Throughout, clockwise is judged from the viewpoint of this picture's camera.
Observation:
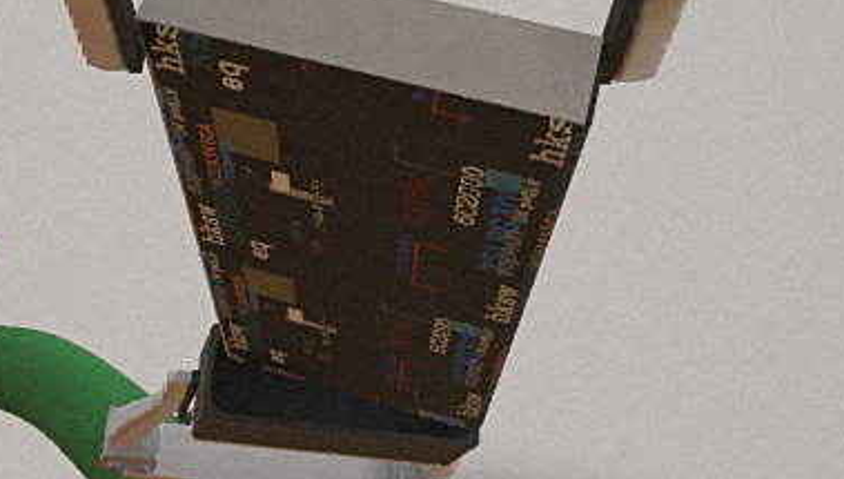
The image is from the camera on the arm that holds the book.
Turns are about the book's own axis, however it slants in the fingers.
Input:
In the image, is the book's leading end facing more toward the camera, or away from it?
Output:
away

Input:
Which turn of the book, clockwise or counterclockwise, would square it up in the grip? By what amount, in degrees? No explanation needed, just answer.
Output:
counterclockwise, 15°
